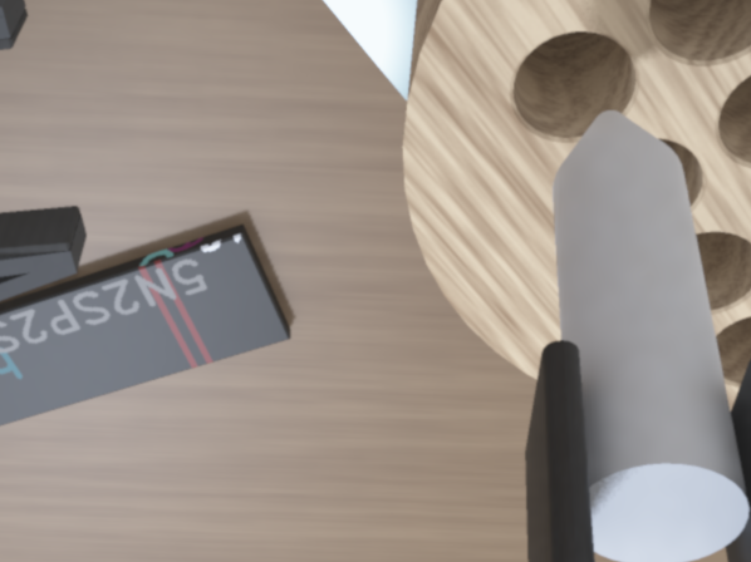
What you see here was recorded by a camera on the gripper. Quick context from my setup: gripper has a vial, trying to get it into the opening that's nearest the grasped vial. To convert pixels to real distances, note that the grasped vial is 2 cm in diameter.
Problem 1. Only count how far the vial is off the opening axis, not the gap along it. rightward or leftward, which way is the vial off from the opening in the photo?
rightward
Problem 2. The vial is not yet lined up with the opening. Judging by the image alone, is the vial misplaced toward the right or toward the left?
Toward the right
